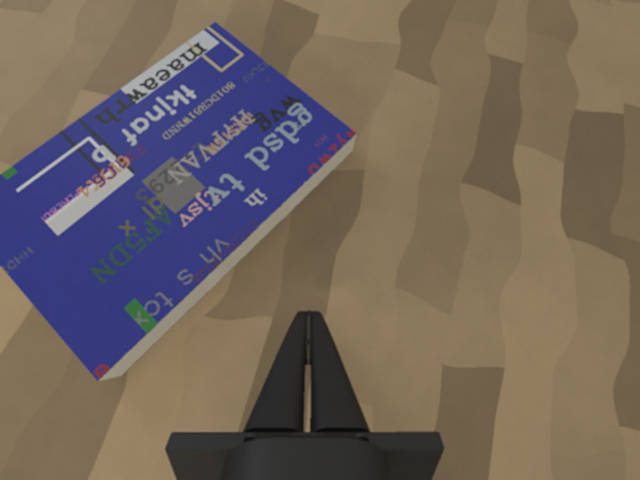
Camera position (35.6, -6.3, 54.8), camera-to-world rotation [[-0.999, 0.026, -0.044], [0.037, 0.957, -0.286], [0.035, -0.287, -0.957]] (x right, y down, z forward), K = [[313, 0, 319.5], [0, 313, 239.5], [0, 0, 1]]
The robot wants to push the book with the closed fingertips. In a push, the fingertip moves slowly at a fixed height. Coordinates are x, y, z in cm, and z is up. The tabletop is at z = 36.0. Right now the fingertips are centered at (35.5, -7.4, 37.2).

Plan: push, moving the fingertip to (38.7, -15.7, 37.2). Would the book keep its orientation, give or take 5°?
No.
